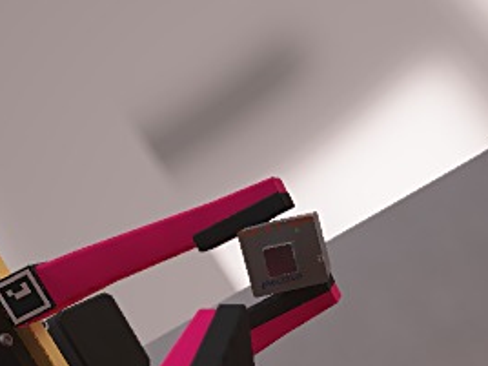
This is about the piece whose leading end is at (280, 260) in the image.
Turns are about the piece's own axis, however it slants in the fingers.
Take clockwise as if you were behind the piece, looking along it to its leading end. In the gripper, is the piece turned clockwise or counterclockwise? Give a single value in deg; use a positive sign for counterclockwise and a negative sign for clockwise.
14
